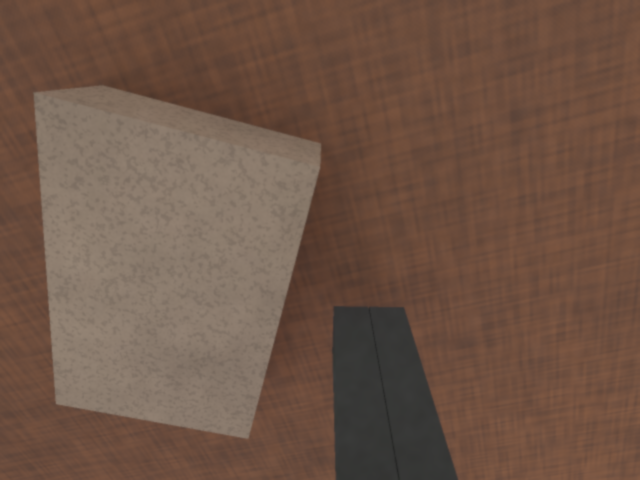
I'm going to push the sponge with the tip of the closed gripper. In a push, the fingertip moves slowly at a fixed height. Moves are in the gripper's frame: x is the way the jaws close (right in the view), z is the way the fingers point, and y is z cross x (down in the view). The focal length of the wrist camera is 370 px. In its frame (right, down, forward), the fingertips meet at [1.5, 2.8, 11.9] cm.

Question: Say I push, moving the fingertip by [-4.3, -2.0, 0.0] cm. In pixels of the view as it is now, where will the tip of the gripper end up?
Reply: [225, 271]

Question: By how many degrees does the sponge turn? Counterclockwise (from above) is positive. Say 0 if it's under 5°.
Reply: 16
